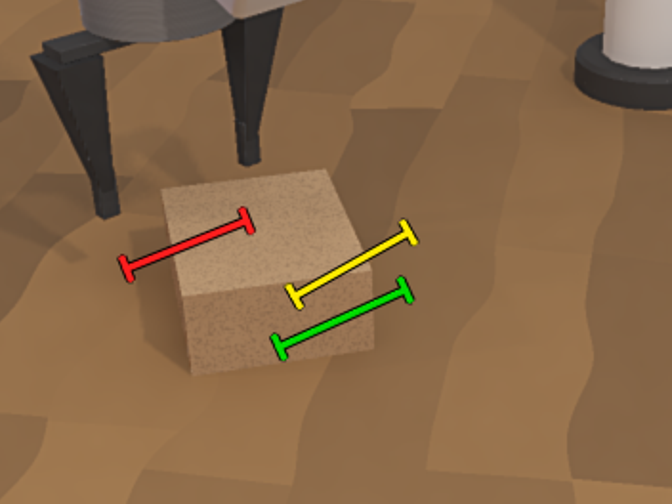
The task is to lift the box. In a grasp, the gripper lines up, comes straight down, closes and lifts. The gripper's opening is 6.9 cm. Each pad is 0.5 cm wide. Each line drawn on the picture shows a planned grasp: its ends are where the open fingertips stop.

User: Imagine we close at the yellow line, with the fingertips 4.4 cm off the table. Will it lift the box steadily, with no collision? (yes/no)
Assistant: no
